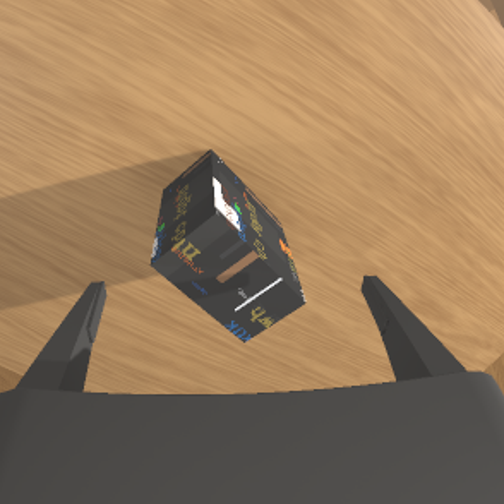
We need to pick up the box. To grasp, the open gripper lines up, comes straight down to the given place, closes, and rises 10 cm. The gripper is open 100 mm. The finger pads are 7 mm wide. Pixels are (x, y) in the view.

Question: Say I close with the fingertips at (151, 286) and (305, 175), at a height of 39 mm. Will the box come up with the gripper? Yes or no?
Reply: Yes
